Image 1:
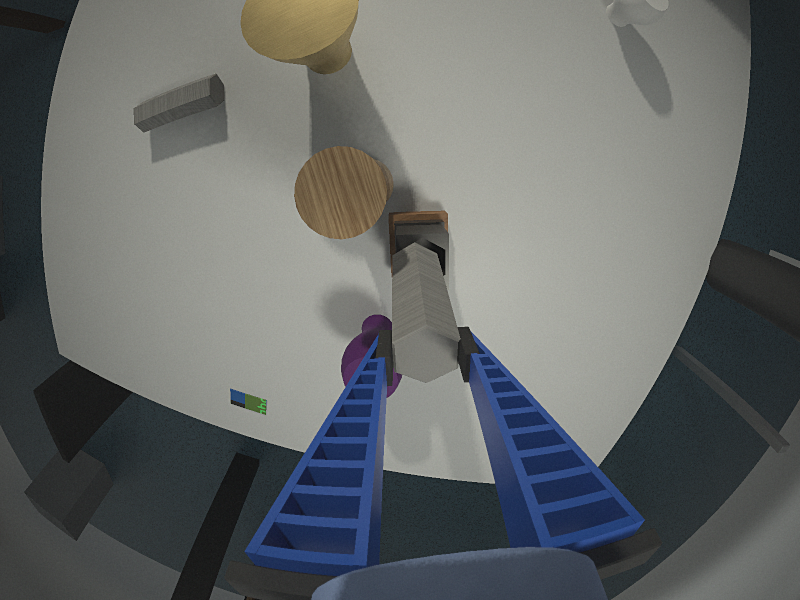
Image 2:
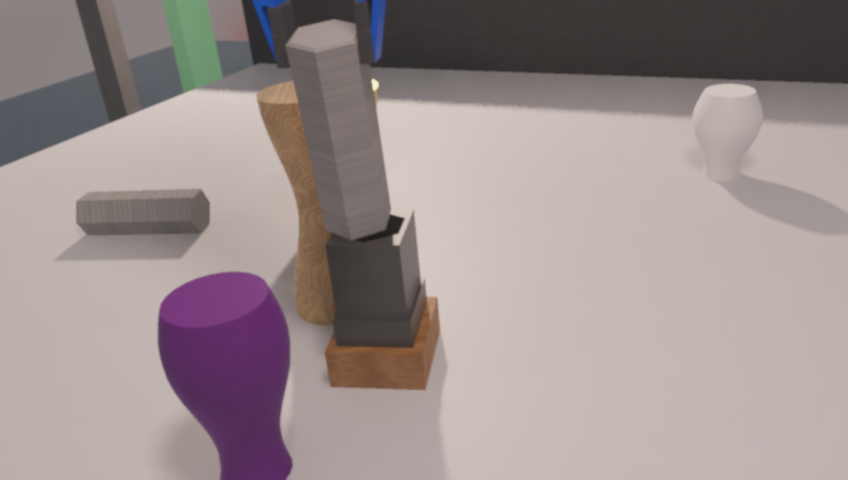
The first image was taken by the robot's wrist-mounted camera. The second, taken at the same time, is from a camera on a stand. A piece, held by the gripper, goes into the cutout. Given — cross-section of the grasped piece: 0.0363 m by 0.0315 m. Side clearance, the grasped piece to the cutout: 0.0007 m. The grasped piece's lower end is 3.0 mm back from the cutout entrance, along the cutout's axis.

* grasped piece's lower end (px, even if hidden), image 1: (414, 265)
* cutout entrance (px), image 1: (423, 263)
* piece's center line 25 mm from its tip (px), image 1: (417, 281)
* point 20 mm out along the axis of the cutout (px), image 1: (424, 270)
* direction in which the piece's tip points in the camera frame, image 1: [-0.03, -0.52, 0.85]
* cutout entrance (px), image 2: (371, 225)
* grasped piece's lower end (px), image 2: (359, 221)
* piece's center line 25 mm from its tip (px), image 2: (351, 180)
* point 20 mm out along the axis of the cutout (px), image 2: (366, 190)
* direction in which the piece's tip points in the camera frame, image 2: [0.10, 0.80, 0.59]
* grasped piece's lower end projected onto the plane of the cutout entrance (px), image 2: (359, 226)
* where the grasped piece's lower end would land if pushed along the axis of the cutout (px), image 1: (414, 264)
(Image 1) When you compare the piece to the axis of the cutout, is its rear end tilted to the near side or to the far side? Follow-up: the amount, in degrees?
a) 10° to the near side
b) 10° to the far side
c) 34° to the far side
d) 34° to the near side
b
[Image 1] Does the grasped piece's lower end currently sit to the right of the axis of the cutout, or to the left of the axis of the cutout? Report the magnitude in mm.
6.0 mm left
